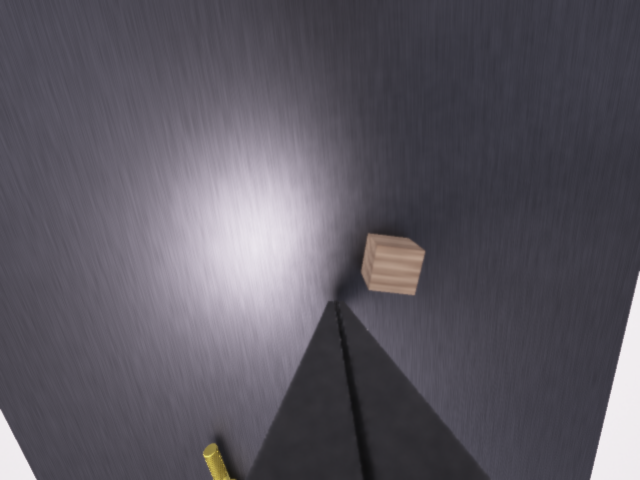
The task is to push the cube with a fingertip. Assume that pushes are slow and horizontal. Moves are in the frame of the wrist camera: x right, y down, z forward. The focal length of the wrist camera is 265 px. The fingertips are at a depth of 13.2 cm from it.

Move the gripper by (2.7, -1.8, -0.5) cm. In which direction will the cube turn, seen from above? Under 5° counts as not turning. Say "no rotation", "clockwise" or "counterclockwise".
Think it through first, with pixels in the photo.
The push goes from (335, 309) to (392, 274).
In the photo, it goes mostly right.
The center of mass is at (390, 262).
The push's line passes below the center of mass.
Pushing right, below the center of mass, turns it counterclockwise.
Answer: counterclockwise
